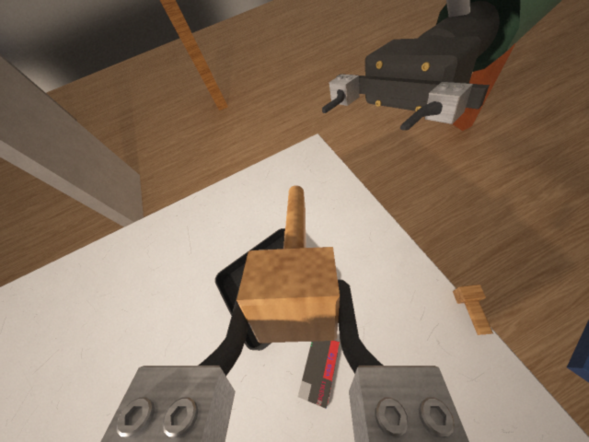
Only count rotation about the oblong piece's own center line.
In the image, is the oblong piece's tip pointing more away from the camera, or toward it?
Away
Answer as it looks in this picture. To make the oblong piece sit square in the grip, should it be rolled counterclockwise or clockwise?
Clockwise
